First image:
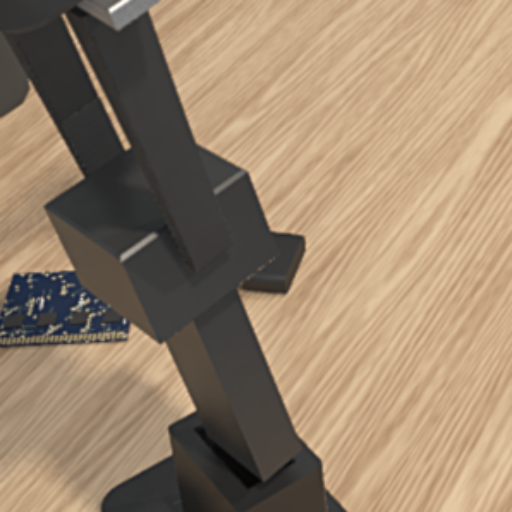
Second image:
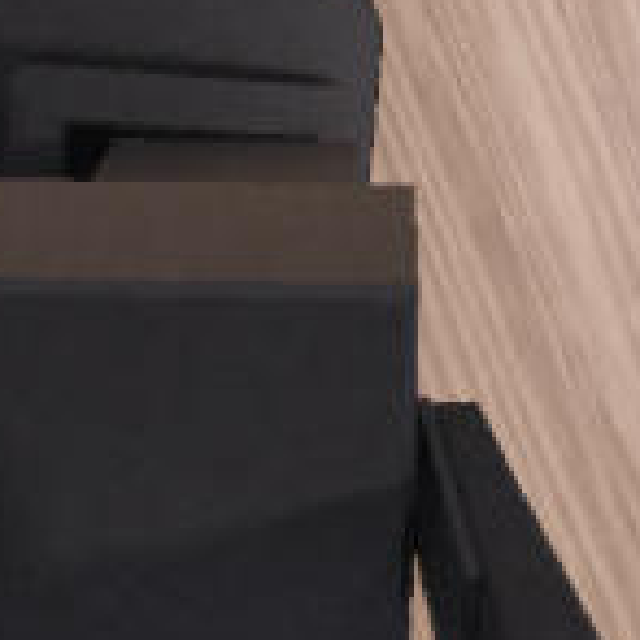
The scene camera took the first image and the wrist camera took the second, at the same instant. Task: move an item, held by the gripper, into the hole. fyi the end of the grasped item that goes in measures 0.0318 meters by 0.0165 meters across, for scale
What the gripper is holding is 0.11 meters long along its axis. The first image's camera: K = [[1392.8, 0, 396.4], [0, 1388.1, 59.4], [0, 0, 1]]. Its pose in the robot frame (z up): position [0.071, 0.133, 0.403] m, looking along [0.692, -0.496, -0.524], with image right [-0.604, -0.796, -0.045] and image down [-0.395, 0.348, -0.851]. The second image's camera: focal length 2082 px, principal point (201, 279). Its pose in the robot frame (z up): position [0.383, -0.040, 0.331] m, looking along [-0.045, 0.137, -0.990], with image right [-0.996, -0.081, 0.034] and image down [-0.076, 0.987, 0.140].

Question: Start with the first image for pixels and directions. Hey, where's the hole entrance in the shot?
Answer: (243, 445)
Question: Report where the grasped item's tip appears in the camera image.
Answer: (254, 442)
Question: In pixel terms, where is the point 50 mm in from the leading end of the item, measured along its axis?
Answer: (207, 334)
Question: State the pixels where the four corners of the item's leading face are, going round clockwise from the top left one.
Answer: (208, 436), (246, 405), (302, 448), (264, 481)
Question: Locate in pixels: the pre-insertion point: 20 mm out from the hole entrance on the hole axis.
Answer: (237, 402)
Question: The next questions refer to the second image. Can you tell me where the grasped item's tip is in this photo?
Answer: (235, 200)
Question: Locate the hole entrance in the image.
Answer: (182, 198)
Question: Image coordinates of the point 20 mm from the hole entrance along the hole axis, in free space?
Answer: (186, 214)
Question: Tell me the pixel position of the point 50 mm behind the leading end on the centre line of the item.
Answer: (203, 317)
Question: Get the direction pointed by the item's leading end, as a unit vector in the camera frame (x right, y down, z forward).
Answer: [0.09, -0.29, 0.95]
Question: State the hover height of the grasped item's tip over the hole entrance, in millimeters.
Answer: 6.3 mm
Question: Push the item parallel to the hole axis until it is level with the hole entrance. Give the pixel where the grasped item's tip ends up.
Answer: (233, 196)
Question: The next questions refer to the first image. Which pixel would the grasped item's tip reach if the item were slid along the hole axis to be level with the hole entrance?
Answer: (256, 456)
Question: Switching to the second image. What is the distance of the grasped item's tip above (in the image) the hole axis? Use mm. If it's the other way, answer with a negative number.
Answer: 0.3
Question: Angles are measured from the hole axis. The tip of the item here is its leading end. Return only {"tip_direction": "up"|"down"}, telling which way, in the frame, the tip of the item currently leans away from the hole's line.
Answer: {"tip_direction": "up"}
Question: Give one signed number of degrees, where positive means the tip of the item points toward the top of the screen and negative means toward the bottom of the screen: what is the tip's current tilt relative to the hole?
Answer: 9
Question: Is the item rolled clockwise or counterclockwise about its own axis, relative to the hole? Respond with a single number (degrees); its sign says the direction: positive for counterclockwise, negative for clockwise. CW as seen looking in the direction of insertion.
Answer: 5
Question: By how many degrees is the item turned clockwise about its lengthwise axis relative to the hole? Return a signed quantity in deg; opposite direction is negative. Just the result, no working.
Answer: -5
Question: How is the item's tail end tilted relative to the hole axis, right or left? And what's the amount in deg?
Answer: Left, 7°
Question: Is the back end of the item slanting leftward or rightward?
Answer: It slants leftward.
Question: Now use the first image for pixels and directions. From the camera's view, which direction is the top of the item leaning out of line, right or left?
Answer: Left
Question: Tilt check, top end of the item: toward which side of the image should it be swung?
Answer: Right
